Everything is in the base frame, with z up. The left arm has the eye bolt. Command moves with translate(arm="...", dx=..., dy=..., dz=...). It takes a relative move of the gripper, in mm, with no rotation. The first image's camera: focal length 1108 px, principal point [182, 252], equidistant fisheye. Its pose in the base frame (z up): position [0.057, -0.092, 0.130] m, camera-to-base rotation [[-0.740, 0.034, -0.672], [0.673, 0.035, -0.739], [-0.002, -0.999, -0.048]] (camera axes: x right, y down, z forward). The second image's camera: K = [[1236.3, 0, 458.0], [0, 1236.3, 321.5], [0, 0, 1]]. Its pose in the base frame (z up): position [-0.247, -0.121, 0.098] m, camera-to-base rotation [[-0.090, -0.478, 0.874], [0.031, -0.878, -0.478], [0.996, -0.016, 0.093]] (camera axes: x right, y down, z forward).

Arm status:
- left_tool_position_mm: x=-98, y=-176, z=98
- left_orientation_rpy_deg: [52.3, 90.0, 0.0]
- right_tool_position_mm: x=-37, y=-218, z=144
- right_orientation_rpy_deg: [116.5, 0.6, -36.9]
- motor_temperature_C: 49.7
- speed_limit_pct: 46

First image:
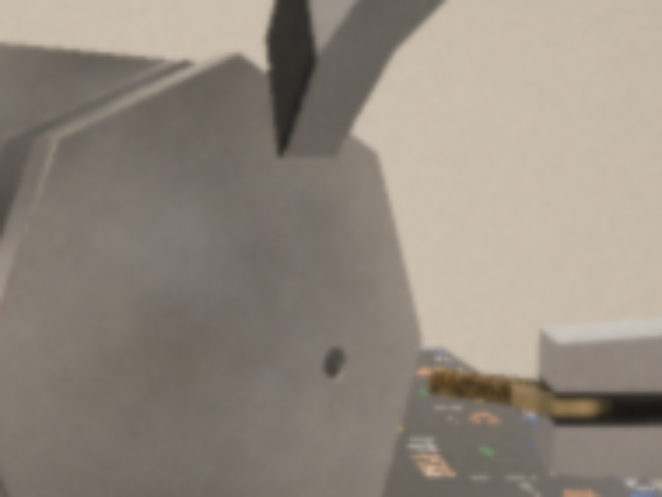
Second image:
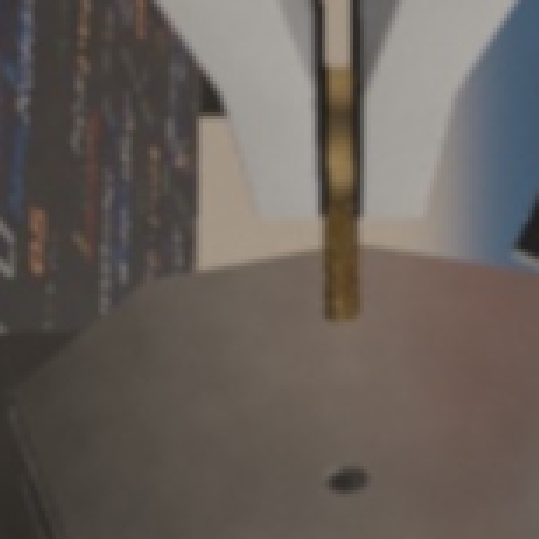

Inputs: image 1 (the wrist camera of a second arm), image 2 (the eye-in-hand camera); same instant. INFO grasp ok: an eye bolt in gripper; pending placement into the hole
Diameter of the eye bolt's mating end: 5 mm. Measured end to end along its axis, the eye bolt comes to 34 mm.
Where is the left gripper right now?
x=-98, y=-176, z=98
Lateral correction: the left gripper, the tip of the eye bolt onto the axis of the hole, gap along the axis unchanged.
translate(arm="left", dx=-3, dy=0, dz=0)
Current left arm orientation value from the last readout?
[52.3, 90.0, 0.0]
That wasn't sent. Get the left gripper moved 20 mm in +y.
translate(arm="left", dx=0, dy=20, dz=0)
